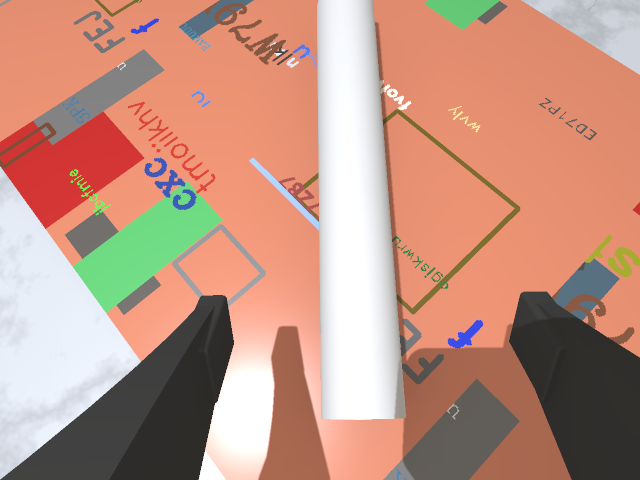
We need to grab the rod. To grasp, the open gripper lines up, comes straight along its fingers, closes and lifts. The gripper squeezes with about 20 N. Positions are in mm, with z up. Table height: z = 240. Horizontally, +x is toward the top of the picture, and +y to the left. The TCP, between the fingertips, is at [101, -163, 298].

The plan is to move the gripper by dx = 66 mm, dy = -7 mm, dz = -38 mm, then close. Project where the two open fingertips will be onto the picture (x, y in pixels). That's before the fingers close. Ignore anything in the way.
[281, 178] and [467, 174]

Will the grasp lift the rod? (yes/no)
yes
